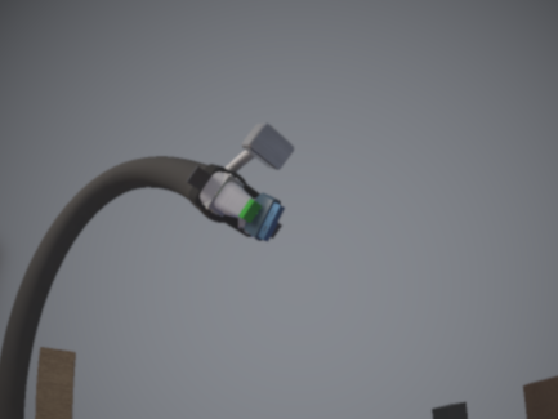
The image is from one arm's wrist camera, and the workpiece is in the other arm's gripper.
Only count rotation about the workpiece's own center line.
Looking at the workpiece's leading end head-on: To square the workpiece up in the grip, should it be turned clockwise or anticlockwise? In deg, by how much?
Clockwise, 10°
